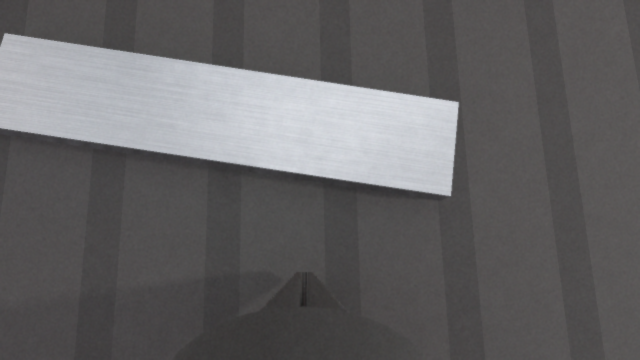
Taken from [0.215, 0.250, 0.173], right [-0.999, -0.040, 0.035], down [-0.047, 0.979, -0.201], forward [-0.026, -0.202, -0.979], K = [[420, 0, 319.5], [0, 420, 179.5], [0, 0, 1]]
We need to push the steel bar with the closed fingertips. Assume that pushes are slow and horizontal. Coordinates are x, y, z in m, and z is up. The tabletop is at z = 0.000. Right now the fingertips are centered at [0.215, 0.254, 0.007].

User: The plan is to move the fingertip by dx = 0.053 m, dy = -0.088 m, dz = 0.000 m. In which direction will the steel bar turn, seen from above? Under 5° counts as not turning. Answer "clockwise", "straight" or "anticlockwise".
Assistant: straight

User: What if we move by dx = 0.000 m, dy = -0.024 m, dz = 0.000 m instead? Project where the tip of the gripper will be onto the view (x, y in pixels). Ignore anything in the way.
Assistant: [307, 213]

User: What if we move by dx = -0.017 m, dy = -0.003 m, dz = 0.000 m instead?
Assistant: [349, 271]

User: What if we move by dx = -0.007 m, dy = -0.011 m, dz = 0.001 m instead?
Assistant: [323, 247]

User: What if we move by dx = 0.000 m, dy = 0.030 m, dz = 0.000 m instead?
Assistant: [300, 359]
